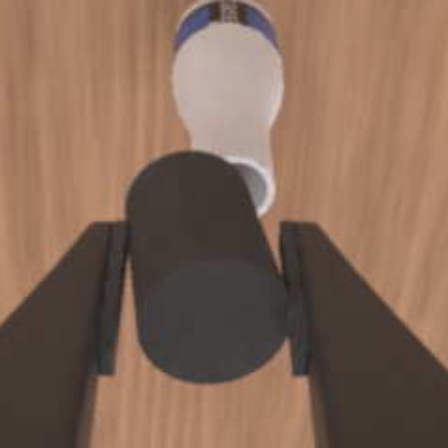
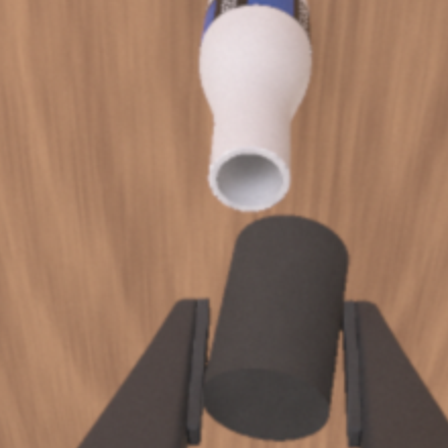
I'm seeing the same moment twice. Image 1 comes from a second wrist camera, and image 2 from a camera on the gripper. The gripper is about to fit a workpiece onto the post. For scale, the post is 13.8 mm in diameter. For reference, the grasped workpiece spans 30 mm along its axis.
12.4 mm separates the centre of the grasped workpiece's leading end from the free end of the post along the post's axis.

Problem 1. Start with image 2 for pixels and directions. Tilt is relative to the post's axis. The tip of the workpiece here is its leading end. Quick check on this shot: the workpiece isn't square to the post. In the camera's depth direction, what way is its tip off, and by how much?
Toward the camera, 6.4°
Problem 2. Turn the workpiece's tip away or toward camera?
away
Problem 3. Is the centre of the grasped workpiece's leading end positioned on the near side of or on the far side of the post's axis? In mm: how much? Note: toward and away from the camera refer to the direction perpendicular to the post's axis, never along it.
far side, 5 mm
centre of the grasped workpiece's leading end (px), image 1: (187, 206)
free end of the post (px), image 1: (233, 191)
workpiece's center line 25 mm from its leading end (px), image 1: (209, 301)
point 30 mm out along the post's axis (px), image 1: (238, 313)
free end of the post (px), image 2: (249, 180)
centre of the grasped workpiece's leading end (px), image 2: (291, 254)
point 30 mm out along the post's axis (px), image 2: (243, 304)
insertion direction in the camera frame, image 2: [0.03, -0.72, 0.70]
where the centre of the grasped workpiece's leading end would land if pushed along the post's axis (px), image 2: (291, 206)
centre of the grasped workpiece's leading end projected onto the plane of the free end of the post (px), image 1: (189, 162)
